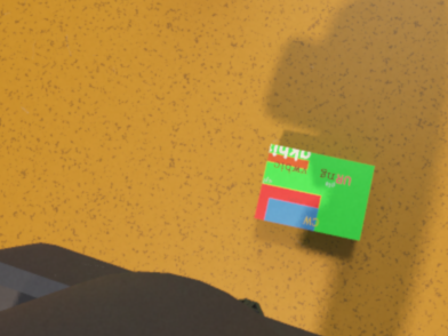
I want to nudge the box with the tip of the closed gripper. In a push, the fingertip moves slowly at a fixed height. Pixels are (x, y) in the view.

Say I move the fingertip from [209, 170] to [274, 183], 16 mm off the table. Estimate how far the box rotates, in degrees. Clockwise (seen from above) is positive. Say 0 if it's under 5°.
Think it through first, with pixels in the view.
In the view, it goes mostly right.
The center of mass is at [315, 191].
The push's line passes through the center of mass.
Pushing right, through the center of mass, slides it with almost no turn.
Answer: 0
